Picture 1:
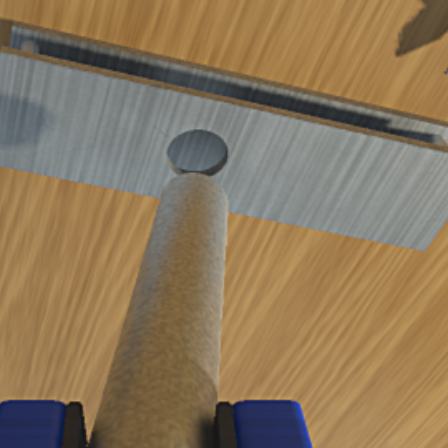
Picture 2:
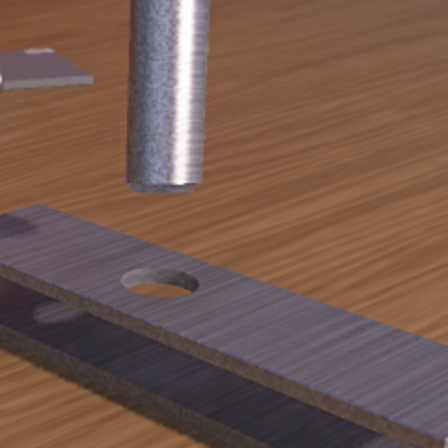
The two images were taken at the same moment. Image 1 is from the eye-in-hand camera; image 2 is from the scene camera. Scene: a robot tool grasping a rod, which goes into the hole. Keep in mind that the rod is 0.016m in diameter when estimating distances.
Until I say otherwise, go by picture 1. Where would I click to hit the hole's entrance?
(197, 155)
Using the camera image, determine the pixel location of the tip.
(194, 199)
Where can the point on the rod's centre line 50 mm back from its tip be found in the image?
(166, 360)
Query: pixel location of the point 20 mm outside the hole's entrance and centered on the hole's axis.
(203, 206)
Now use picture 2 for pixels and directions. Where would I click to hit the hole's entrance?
(159, 282)
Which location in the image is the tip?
(163, 191)
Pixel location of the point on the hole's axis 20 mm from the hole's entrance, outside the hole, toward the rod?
(168, 193)
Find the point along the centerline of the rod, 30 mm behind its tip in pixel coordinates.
(168, 44)
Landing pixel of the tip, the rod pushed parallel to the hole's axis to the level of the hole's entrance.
(154, 277)
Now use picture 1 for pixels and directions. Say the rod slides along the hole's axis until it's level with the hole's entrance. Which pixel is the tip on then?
(189, 149)
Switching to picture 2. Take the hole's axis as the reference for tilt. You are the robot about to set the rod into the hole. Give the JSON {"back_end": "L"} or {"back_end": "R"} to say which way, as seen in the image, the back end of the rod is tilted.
{"back_end": "L"}
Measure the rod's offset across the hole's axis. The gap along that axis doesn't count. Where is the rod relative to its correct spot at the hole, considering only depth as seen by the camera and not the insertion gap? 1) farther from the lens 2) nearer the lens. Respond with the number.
1
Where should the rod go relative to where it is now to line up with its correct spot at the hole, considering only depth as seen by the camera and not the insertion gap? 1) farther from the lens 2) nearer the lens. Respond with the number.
2
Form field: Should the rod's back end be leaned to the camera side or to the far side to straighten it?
The back end should be leaned 15° to the camera side.
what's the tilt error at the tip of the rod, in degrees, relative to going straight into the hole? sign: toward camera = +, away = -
+15°
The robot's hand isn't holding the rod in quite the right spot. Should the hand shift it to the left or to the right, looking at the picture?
It should shift it to the right.
